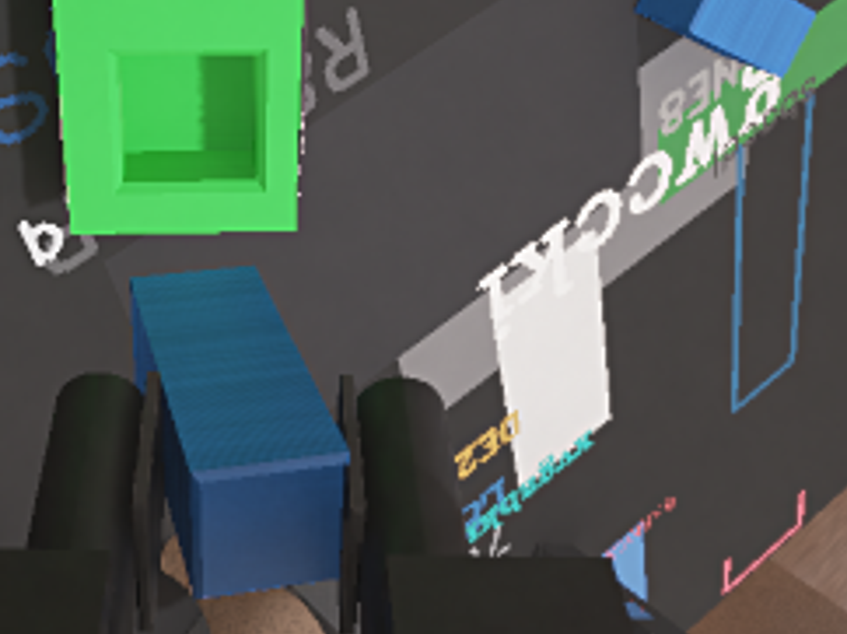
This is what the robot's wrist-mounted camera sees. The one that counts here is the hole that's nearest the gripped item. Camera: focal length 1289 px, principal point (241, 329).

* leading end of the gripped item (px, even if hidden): (192, 324)
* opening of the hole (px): (188, 124)
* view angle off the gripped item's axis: 30°
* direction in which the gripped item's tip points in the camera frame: [-0.21, -0.47, 0.85]
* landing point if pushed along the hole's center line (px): (189, 176)
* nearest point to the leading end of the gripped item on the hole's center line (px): (192, 264)

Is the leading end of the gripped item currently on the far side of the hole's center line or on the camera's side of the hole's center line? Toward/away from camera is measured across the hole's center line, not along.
far side

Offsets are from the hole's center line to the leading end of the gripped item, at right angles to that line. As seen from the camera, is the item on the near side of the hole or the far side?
far

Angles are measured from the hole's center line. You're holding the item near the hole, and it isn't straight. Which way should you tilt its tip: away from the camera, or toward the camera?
toward

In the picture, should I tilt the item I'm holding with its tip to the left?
No

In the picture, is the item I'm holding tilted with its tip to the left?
Yes
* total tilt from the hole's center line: 11°
